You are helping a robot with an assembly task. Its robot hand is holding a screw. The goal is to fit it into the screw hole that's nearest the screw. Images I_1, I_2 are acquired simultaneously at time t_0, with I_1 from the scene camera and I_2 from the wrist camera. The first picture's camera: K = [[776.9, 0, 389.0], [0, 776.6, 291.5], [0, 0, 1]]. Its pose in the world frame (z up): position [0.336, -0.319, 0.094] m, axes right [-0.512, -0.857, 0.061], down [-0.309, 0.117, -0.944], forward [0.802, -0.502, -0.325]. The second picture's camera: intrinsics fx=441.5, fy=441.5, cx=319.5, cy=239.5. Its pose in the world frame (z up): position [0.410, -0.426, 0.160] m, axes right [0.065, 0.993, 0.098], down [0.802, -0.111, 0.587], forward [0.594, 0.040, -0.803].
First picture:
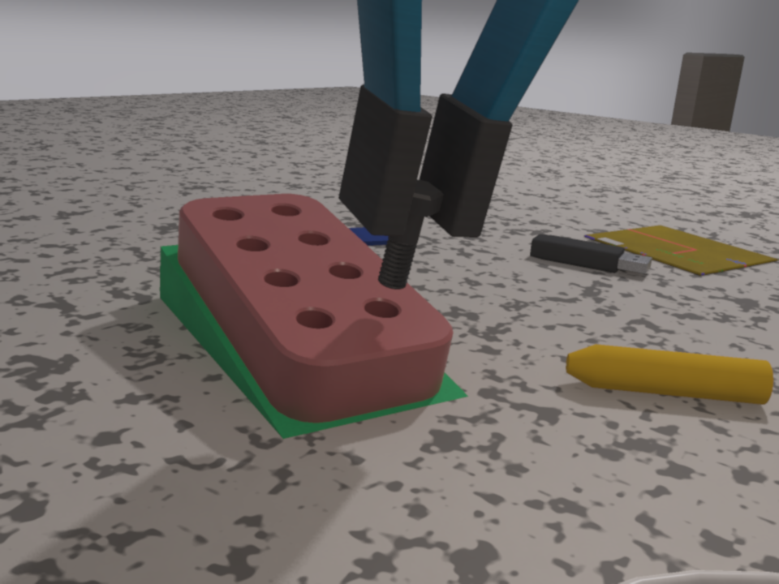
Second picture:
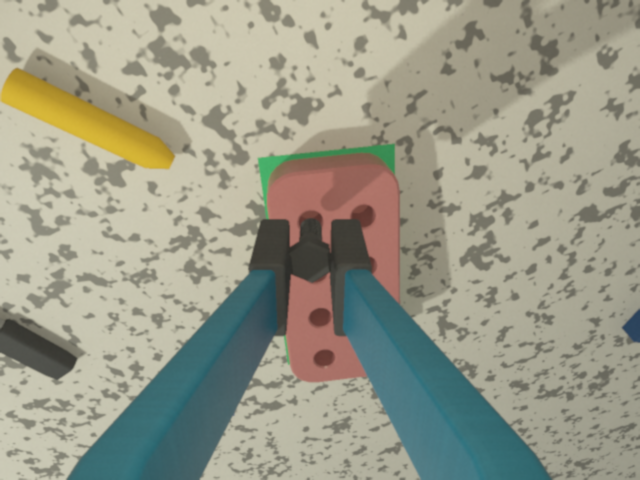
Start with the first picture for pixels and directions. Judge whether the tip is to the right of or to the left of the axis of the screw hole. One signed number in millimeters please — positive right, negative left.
1
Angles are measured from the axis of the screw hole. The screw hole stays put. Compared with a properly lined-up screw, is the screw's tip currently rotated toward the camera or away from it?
The tip is rotated 1.8° toward the camera.
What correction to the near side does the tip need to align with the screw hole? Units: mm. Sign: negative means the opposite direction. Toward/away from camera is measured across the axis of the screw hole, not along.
-1
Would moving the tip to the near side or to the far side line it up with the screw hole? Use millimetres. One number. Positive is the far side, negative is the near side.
1
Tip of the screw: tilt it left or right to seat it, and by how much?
Right by 3.8°
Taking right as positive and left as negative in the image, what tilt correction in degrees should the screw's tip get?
3.8°
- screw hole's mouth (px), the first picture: [381, 307]
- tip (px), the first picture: [391, 282]
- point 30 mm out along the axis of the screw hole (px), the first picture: [399, 204]
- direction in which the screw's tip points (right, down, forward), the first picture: [-0.22, 0.87, 0.44]
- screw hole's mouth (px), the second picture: [311, 222]
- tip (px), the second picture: [310, 227]
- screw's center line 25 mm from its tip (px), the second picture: [310, 260]
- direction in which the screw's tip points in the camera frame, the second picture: [-0.01, -0.43, 0.90]
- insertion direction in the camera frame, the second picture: [-0.08, -0.43, 0.90]
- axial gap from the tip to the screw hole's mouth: 8 mm
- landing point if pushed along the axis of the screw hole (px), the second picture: [309, 218]
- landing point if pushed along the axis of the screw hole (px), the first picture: [386, 310]
